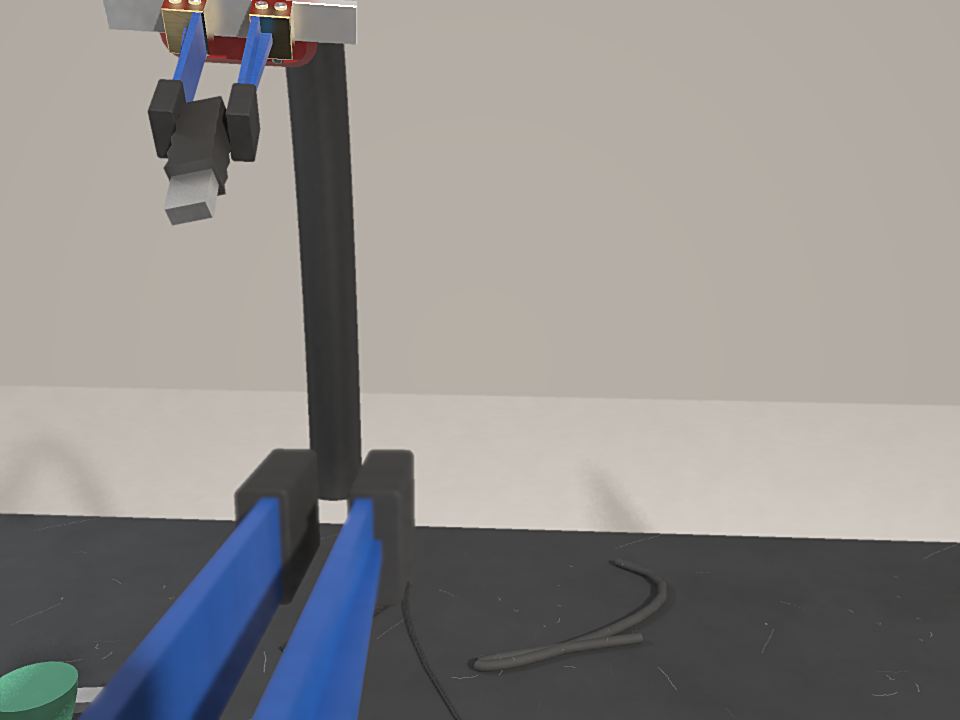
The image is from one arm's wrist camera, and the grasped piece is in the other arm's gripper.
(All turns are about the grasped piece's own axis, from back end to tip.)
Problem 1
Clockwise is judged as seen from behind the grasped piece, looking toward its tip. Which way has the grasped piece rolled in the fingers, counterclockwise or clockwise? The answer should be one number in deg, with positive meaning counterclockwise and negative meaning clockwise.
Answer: -14
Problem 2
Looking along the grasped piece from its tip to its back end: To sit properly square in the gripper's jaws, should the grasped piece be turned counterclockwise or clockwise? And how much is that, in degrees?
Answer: 14° clockwise
